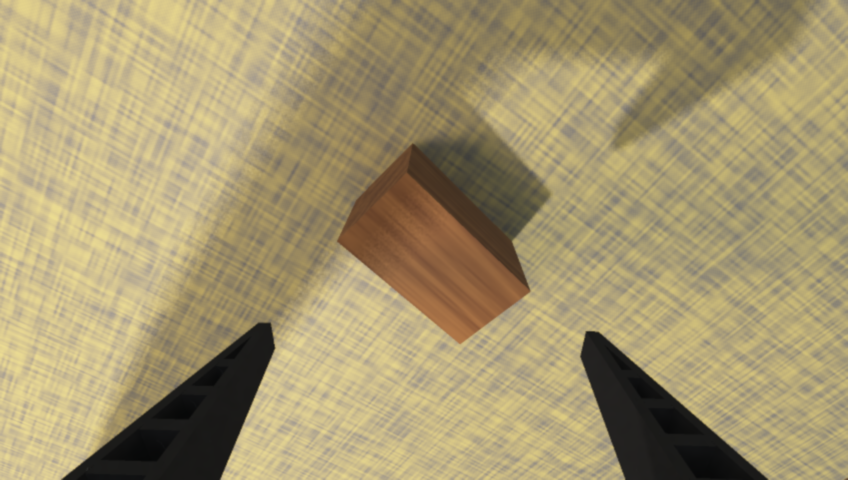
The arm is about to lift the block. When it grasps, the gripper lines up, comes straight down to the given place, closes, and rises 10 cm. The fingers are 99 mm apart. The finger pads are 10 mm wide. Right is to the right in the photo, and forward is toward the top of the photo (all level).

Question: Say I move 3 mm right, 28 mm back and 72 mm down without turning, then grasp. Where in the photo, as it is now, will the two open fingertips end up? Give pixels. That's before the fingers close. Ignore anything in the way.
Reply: (336, 289) and (533, 294)

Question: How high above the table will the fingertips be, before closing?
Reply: 12 mm

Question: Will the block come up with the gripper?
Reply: No

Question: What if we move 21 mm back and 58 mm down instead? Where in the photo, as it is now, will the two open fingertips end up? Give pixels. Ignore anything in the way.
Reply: (322, 292) and (536, 297)

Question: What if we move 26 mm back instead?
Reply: (284, 394) and (570, 403)
